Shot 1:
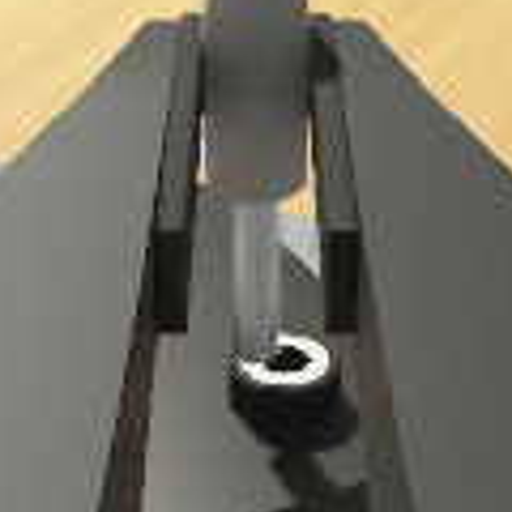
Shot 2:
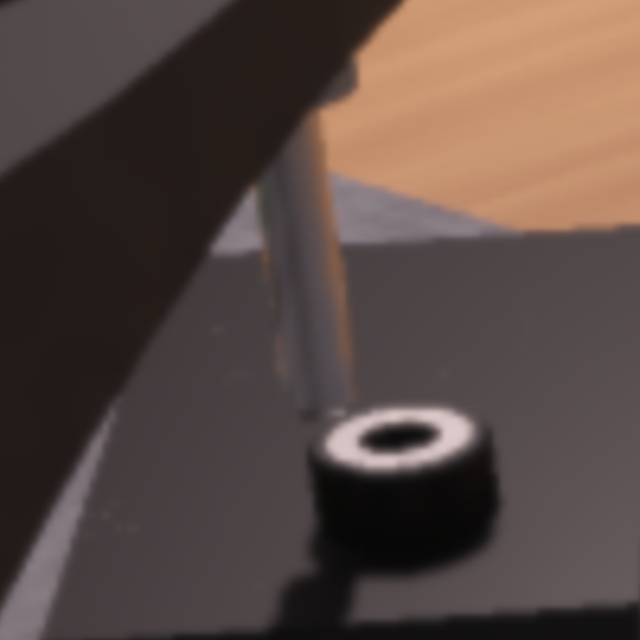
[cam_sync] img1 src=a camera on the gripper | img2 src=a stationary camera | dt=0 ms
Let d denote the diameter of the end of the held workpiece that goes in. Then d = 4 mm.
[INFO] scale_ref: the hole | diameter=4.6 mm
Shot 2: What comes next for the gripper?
Shift the held workpiece 4 mm right and 1 mm away from the camera. Then slide it straight in.
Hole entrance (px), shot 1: [285, 360]
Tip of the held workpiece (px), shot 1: [256, 356]
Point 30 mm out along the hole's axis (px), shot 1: [287, 60]
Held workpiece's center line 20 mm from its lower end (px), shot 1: [256, 157]
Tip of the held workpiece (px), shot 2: [323, 409]
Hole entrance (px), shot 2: [399, 438]
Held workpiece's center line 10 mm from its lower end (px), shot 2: [298, 235]
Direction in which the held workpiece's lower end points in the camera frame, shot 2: [0.06, 0.89, 0.46]
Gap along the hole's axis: 3 mm
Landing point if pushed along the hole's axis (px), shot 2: [329, 453]
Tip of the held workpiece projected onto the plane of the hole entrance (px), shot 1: [256, 379]

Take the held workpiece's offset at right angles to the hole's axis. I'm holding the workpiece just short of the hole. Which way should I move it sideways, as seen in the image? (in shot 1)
Right.

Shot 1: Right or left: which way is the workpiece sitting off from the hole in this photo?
left
